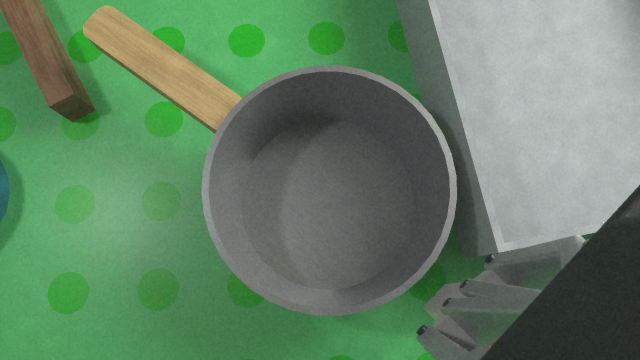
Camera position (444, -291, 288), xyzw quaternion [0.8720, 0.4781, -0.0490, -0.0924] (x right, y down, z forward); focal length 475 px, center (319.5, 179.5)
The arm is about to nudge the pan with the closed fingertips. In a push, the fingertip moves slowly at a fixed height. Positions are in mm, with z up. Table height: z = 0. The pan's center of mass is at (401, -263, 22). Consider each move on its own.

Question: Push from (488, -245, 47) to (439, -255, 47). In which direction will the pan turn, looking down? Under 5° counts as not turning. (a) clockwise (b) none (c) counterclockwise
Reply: b

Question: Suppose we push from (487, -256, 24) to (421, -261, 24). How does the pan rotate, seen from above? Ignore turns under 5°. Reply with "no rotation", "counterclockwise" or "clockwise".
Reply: no rotation

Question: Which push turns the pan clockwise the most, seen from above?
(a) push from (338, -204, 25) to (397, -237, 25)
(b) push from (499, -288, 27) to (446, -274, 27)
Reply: (a)
